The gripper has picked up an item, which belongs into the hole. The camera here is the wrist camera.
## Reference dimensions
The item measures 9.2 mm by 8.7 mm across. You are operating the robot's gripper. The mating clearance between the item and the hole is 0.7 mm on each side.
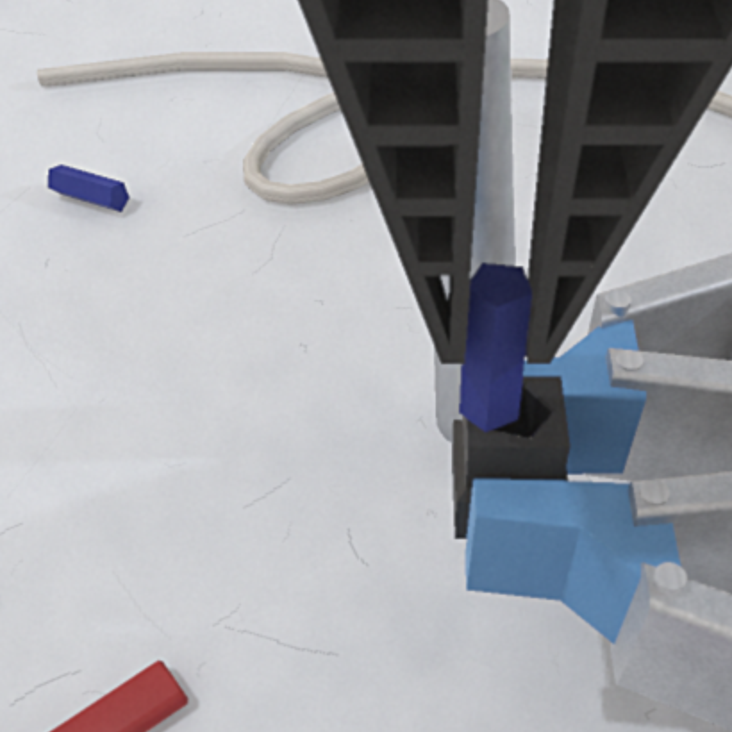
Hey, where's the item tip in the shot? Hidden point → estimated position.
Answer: (489, 409)

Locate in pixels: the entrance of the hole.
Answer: (516, 410)

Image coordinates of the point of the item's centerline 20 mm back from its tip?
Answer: (497, 310)

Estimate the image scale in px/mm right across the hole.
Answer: 6.4

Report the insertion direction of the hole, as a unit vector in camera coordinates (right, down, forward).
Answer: [-0.01, 0.58, 0.81]

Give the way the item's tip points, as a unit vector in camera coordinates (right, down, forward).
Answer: [-0.01, 0.58, 0.81]

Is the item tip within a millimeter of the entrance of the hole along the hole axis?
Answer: Yes

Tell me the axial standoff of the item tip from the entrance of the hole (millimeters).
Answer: 0.2 mm

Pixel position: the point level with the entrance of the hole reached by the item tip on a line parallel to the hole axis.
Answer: (489, 409)

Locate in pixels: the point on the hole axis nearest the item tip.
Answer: (516, 409)

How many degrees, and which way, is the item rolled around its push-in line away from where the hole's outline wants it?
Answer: 26.7° clockwise.

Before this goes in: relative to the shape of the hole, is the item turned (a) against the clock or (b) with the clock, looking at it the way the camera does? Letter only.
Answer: b

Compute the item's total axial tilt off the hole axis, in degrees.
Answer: 0.0°
